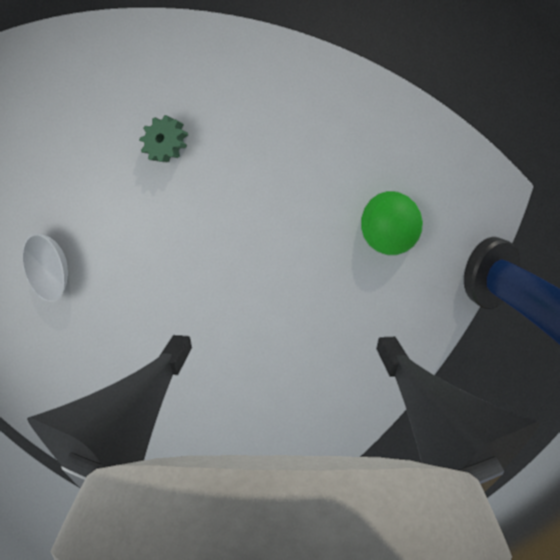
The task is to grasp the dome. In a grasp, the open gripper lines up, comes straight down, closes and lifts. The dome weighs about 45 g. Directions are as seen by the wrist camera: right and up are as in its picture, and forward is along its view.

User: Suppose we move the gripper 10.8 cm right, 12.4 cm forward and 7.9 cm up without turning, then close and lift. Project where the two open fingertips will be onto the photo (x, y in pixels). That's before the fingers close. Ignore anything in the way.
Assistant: (356, 222) and (431, 227)

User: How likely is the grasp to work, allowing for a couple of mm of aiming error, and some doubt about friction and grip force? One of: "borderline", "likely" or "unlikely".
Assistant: borderline

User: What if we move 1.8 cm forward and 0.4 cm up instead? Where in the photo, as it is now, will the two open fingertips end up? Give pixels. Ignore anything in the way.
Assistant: (202, 326) and (364, 327)

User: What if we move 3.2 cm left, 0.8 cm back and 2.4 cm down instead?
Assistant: (128, 390) and (304, 406)

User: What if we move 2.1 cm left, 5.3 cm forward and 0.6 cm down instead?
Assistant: (188, 330) and (314, 333)

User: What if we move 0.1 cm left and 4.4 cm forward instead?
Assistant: (213, 325) and (349, 326)

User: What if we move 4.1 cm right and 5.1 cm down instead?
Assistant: (285, 445) and (436, 429)

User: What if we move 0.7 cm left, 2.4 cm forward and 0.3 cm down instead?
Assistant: (194, 336) and (347, 338)

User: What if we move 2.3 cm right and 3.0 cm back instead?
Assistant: (231, 366) and (461, 356)

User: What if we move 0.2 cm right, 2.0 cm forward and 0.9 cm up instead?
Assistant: (207, 316) and (367, 317)
